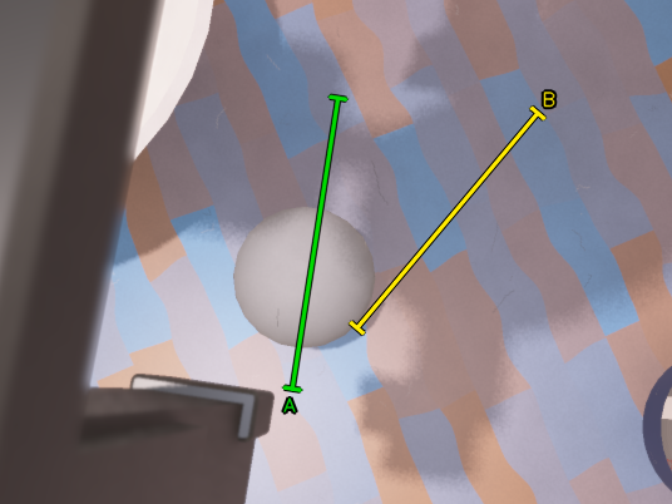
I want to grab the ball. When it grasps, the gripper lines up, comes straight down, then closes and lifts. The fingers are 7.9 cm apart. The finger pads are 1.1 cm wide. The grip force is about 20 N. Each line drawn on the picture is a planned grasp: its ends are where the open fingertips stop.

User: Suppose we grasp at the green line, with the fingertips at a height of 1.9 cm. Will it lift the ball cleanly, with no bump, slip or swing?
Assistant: Yes.
